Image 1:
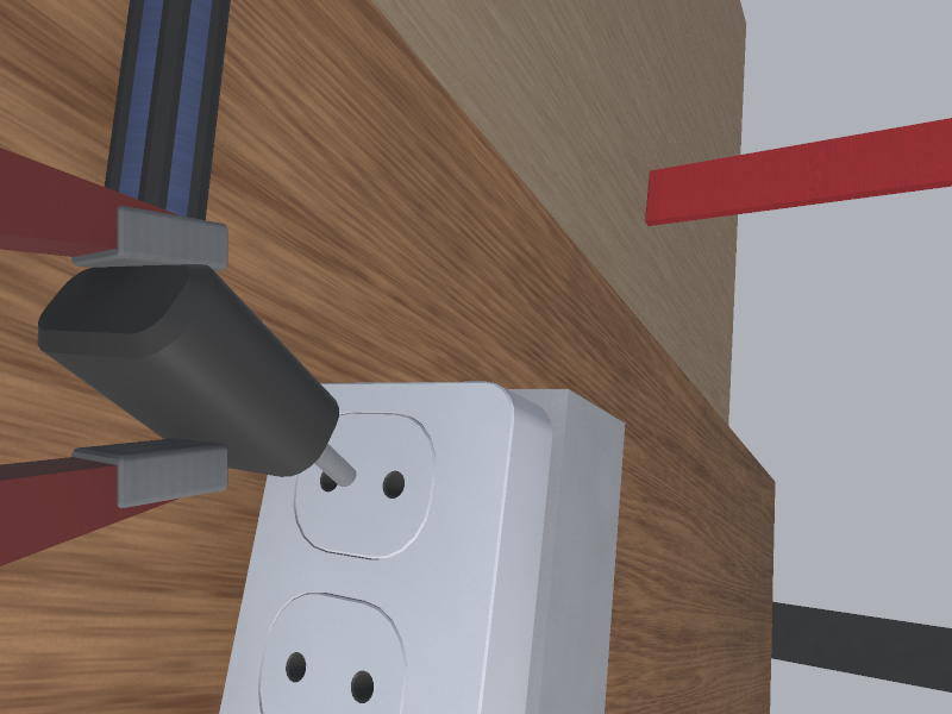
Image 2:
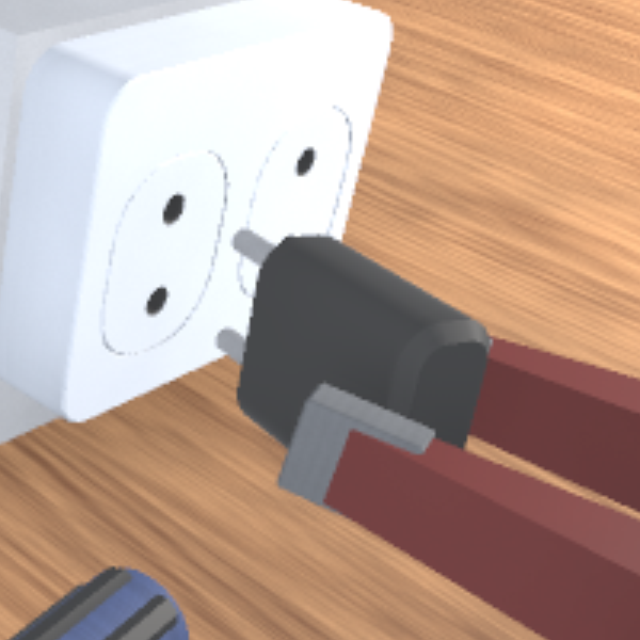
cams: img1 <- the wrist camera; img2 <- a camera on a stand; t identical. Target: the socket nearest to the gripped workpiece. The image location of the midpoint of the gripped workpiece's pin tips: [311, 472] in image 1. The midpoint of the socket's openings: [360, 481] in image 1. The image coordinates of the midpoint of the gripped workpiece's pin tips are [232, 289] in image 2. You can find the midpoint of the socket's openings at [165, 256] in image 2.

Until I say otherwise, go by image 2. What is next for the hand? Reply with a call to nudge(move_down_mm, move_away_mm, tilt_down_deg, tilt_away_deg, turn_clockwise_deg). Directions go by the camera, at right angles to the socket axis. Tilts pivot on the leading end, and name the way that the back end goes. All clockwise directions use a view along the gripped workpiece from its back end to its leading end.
nudge(0.2, -0.1, -5, 20, -2)
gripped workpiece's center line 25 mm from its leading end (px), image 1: [237, 408]
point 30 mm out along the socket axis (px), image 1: [258, 460]
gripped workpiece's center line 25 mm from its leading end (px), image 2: [315, 346]
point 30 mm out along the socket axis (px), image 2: [296, 322]
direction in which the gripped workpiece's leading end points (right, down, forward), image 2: [-0.41, -0.45, 0.80]
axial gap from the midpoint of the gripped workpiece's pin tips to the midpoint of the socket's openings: 15.7 mm
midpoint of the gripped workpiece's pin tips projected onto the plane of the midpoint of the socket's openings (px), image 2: [165, 255]
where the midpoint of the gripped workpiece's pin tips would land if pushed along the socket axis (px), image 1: [360, 482]
